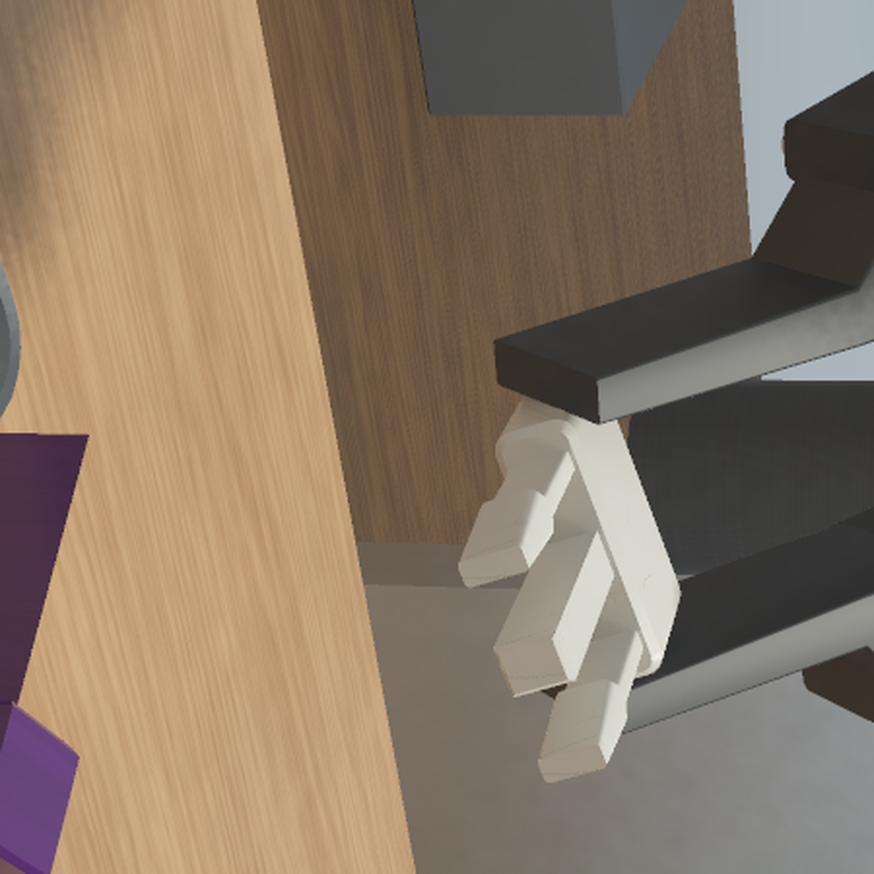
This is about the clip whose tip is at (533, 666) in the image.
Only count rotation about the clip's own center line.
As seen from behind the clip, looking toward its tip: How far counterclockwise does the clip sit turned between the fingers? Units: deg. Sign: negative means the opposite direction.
-17
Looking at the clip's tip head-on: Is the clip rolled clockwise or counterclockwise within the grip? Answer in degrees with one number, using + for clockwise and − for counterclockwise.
-17
